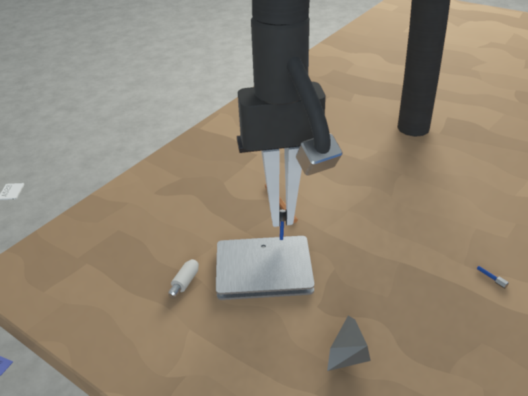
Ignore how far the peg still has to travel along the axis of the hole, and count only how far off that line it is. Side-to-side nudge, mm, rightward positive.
-20 mm
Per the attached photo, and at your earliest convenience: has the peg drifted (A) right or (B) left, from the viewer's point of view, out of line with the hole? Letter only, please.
A
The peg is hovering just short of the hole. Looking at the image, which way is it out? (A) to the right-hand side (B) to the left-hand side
A
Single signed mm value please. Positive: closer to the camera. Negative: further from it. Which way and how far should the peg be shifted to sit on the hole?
2
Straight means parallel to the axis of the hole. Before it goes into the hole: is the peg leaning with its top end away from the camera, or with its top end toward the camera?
away
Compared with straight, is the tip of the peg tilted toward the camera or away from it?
The tip is tilted 21° toward the camera.
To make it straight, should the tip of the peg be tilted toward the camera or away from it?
The tip should be tilted 21° away from the camera.
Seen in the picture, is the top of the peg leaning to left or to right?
right
